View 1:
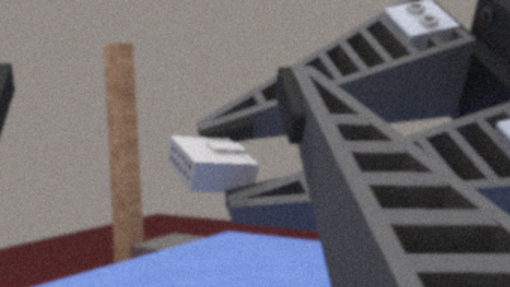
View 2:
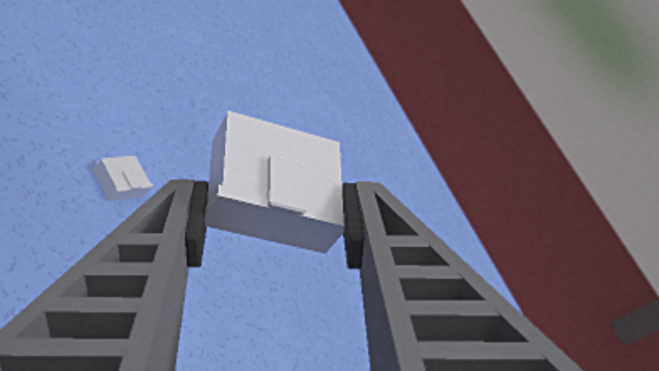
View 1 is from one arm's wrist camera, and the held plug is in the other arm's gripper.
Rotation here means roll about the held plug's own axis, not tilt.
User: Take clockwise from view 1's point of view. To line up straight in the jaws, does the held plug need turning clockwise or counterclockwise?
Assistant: Clockwise
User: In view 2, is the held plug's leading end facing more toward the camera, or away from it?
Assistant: Away
